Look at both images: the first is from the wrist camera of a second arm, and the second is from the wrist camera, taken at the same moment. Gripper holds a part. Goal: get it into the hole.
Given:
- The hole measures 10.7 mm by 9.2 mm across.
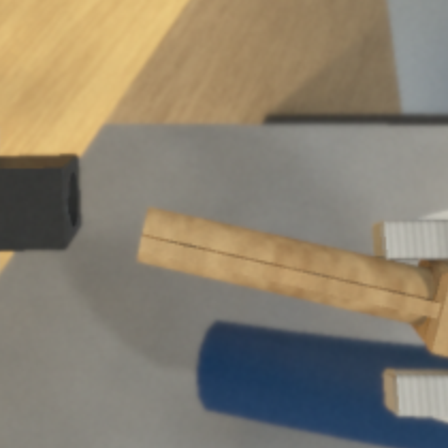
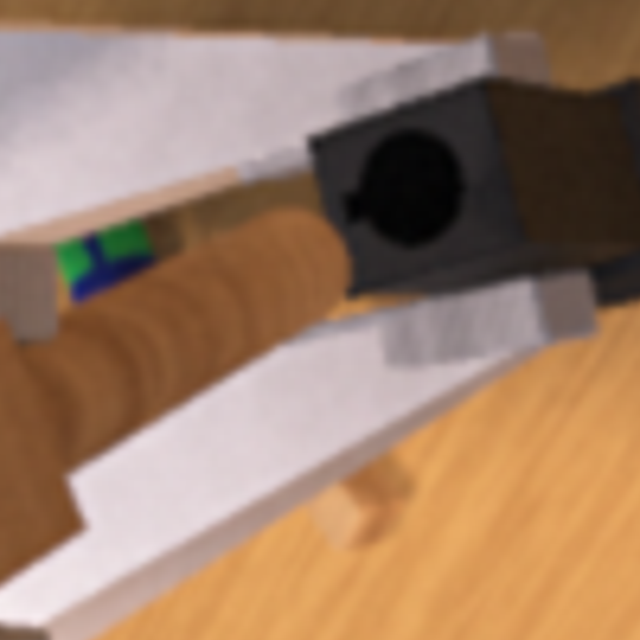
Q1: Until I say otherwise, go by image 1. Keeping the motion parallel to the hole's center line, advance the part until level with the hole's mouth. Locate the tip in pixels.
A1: [69, 234]
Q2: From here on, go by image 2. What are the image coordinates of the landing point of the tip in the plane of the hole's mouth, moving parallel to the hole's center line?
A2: [367, 266]
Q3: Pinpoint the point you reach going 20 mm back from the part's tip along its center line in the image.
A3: [164, 337]
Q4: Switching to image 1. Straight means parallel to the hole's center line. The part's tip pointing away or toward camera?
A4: toward
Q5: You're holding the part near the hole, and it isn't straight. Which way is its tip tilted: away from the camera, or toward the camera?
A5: toward
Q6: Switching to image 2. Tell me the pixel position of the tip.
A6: [293, 266]
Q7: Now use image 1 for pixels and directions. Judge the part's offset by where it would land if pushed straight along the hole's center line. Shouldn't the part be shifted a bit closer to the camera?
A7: No
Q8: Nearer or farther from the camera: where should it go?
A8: farther
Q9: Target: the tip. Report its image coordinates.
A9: [142, 233]
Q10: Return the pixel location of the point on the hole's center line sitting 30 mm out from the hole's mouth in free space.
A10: [256, 196]
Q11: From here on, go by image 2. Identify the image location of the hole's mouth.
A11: [410, 188]
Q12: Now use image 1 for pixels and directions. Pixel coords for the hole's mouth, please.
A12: [73, 199]
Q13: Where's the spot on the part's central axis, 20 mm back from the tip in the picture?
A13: [268, 262]
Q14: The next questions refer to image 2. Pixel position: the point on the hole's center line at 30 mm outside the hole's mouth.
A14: [205, 175]
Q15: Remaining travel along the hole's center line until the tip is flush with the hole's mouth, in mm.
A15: 11.7 mm
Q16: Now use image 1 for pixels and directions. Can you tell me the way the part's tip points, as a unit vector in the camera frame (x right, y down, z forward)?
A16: [-0.97, -0.20, 0.11]
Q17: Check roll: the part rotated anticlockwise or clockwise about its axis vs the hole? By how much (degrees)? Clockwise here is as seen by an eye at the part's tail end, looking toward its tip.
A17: 1° anticlockwise
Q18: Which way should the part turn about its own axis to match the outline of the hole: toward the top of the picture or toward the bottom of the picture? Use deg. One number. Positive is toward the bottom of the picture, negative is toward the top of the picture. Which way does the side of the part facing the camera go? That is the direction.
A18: -1
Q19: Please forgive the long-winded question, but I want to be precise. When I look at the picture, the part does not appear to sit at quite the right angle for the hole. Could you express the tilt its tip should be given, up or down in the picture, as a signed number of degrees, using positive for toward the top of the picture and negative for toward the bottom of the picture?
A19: -13°
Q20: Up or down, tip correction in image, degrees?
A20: Down 13°
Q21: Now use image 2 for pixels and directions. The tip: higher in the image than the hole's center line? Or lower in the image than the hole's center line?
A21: lower
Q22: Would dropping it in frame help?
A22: No
